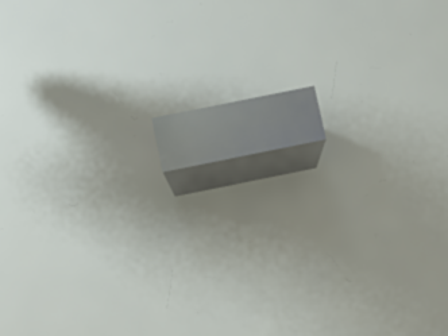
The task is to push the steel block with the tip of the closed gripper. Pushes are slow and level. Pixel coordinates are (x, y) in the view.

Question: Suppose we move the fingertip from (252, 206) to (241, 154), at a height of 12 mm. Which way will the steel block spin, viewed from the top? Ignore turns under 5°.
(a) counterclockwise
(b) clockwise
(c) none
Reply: c

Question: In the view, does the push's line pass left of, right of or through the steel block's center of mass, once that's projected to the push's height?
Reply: Through it

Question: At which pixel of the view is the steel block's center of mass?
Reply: (240, 144)

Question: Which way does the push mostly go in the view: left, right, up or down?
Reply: up
